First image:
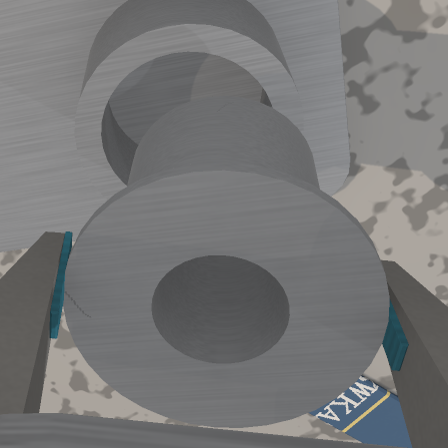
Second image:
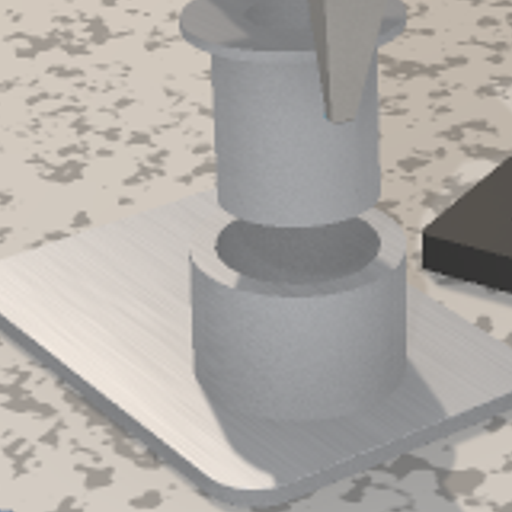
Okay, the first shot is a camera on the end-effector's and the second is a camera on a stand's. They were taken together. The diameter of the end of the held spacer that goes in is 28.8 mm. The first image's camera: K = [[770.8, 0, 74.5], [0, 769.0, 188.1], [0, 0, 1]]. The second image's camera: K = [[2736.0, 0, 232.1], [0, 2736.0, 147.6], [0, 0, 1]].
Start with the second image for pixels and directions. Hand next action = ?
Swing the held spacer's tail end 4 degrees nearer to the camera, pivoting on its leading end. Shift the held spacer 5.4 mm further from the camera. Then push it straight in.

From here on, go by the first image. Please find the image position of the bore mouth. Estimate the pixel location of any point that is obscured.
(187, 133)

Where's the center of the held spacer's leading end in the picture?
(221, 179)

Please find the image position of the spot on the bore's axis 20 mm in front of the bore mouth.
(191, 191)

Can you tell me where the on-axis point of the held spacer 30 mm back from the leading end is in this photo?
(219, 293)

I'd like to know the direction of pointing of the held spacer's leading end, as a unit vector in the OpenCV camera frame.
[0.17, -0.48, 0.86]

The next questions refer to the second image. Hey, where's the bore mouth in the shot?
(297, 243)

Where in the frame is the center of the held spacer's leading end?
(298, 194)

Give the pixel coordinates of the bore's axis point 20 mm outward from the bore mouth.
(296, 144)

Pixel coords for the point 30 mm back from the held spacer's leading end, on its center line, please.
(293, 33)

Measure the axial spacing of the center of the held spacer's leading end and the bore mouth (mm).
12.8 mm

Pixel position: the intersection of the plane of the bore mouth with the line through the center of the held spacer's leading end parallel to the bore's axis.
(299, 258)

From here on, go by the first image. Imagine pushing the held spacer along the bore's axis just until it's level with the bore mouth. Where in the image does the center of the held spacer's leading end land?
(216, 143)

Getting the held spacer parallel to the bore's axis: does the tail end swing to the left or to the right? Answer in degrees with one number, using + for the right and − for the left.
4

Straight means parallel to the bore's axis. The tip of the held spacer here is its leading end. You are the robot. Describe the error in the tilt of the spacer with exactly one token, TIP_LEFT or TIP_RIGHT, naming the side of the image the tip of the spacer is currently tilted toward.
TIP_RIGHT
